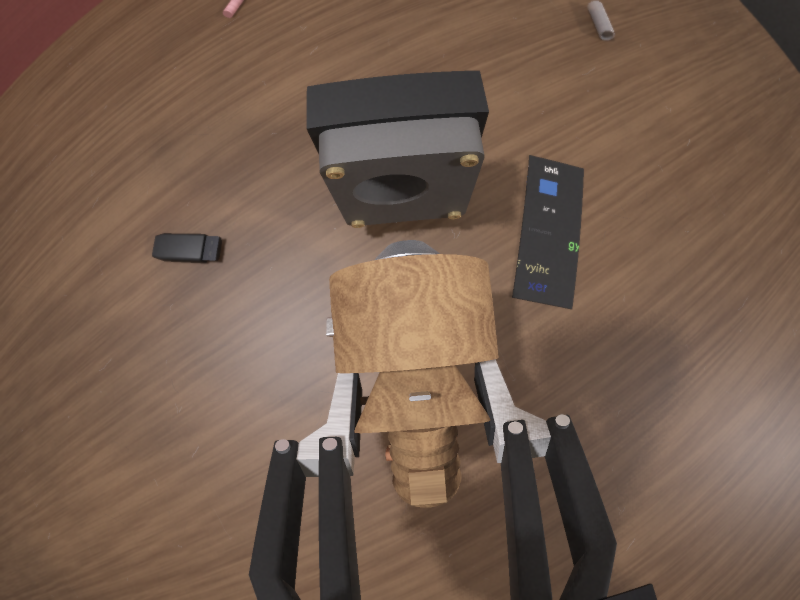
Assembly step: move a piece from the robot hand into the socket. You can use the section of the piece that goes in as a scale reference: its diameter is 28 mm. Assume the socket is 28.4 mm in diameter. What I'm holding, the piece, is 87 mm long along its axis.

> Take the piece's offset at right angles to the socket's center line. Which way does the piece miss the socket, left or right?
right

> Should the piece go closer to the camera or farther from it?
Farther

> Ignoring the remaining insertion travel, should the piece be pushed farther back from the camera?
Yes.
